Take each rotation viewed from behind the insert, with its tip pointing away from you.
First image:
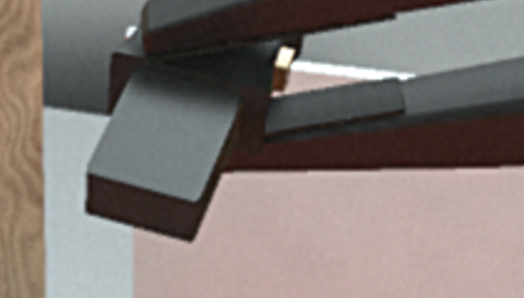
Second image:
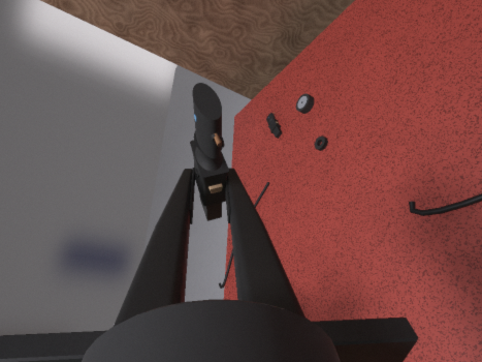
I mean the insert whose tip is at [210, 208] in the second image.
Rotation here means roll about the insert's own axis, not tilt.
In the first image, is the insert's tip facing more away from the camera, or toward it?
Toward
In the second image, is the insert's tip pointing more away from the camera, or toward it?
Away
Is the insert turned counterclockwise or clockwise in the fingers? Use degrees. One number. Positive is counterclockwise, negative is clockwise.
15
